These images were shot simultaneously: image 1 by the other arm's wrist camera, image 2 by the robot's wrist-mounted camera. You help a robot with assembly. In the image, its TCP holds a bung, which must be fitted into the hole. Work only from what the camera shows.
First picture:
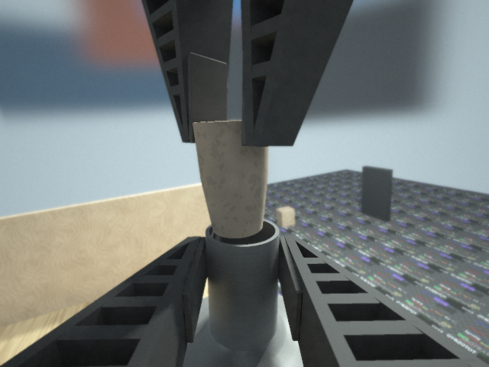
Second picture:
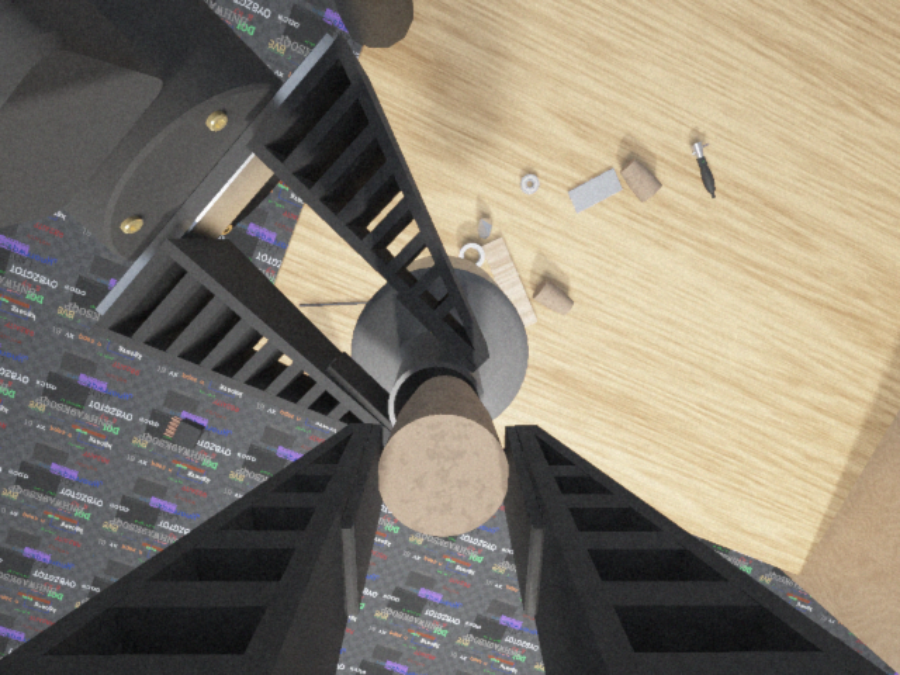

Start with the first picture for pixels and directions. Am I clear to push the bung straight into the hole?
Not yet. Tilt the bung's rear end 2 deg right and 3 deg away from the camera, pivoting on its tip. Move the bung 1.8 mm right and 1.4 mm toward the camera. Then guide it straight in.
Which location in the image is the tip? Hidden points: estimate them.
(237, 226)
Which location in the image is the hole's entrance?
(242, 229)
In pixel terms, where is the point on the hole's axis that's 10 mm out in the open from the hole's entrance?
(242, 204)
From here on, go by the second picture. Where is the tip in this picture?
(444, 408)
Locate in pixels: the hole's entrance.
(437, 408)
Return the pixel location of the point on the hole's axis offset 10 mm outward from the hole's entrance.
(436, 423)
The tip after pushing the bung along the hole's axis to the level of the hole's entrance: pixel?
(444, 407)
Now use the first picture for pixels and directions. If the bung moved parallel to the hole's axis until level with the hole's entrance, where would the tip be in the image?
(237, 228)
